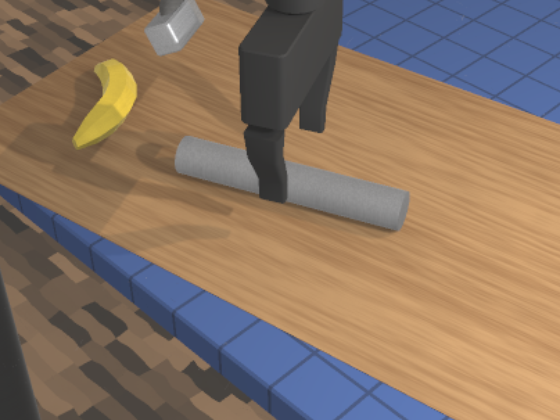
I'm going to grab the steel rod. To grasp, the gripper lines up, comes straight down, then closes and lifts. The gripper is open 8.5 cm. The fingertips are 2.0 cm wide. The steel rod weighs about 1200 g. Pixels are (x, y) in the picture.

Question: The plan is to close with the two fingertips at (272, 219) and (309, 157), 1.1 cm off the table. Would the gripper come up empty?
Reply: No
